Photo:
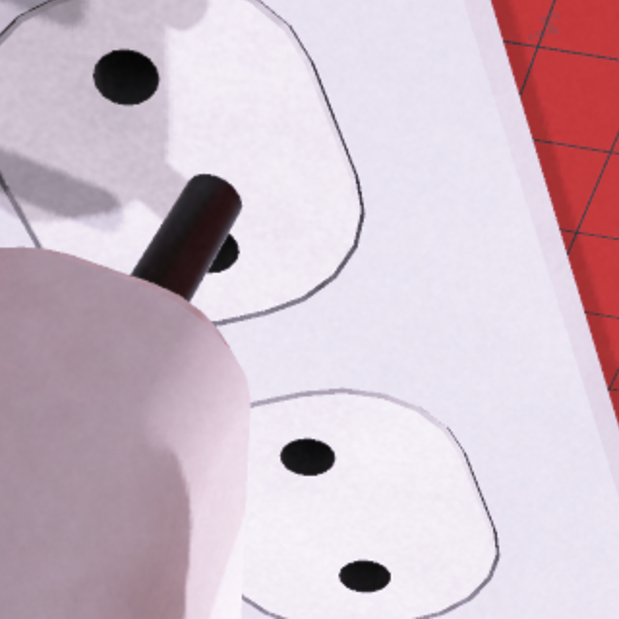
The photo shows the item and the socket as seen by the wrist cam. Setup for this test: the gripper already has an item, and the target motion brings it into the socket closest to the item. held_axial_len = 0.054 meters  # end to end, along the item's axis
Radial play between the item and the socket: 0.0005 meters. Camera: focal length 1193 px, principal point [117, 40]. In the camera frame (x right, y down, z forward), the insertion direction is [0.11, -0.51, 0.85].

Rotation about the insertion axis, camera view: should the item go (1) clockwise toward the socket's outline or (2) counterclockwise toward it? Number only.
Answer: 2
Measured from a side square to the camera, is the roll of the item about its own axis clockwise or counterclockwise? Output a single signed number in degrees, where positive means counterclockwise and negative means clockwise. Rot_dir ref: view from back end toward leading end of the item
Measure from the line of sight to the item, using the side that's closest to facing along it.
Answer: 18
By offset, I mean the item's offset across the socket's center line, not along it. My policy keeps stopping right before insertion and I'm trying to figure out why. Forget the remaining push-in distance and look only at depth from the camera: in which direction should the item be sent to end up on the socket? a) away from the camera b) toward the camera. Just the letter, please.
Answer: b
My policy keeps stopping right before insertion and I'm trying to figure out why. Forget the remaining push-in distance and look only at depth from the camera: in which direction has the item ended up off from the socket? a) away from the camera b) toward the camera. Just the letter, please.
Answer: a
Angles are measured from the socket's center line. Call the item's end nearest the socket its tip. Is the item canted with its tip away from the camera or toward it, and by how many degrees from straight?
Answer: Tip toward the camera, 8°
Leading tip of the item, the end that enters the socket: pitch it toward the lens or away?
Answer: Away
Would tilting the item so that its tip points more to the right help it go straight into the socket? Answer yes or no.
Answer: no
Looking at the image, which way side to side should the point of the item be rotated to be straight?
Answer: Left
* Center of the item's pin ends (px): [215, 279]
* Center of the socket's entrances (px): [169, 167]
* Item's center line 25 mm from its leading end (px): [63, 556]
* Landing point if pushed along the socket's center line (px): [220, 196]
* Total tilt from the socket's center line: 21 degrees
